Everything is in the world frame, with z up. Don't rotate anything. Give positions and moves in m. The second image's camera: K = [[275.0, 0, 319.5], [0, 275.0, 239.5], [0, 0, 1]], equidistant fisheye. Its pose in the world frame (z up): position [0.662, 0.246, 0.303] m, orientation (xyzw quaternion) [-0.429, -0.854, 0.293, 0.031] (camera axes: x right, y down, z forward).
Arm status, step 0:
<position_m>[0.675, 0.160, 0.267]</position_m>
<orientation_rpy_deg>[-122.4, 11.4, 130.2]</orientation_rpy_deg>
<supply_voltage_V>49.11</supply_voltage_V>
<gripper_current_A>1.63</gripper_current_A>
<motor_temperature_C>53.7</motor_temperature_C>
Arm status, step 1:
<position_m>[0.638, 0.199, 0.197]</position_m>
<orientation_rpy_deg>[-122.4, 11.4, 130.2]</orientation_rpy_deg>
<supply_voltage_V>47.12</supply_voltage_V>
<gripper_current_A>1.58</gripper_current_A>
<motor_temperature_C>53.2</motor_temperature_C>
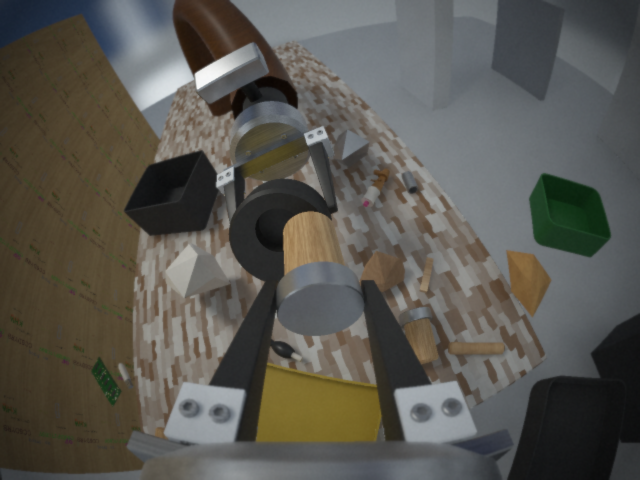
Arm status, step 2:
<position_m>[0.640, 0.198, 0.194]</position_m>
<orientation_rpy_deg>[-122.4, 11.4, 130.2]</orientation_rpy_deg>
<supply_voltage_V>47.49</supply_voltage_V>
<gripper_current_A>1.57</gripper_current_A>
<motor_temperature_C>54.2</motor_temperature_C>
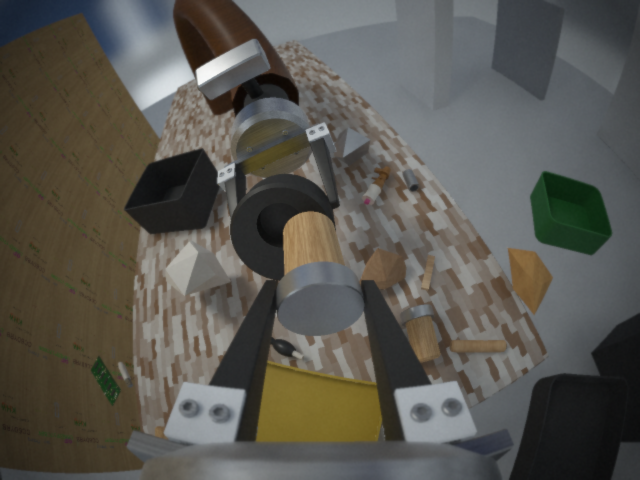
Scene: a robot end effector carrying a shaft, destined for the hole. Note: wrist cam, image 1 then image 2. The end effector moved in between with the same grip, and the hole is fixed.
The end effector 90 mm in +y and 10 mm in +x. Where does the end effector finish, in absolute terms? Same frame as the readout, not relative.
[0.650, 0.288, 0.194]
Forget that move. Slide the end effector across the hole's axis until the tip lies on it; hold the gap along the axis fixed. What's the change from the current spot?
[0.012, -0.013, 0.002]
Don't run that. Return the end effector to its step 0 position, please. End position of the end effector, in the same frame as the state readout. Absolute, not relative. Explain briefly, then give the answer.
Now at [0.640, 0.198, 0.194]
Move by [0.035, -0.038, 0.073]
x: 0.640 + 0.035 = 0.675
y: 0.198 - 0.038 = 0.160
z: 0.194 + 0.073 = 0.267
=> [0.675, 0.160, 0.267]
